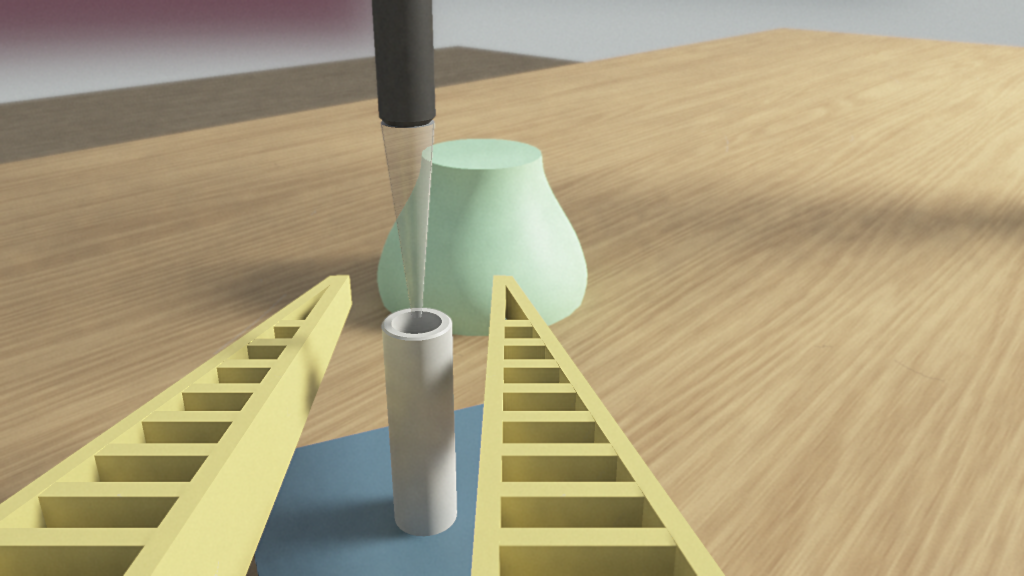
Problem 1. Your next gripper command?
It's lined up and straight, so guide it straight in.

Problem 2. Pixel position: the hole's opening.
(416, 322)

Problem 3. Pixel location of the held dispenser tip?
(416, 316)

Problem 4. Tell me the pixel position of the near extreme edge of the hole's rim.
(417, 333)

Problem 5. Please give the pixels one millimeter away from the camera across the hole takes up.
2.5

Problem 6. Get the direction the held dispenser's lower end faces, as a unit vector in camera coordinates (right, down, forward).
[-0.01, 0.91, 0.41]

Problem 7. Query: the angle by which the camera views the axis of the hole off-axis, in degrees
63°

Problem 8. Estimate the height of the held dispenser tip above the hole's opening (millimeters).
1 mm

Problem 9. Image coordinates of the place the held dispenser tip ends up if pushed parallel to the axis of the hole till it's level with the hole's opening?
(417, 322)

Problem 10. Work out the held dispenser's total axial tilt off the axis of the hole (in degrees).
0°
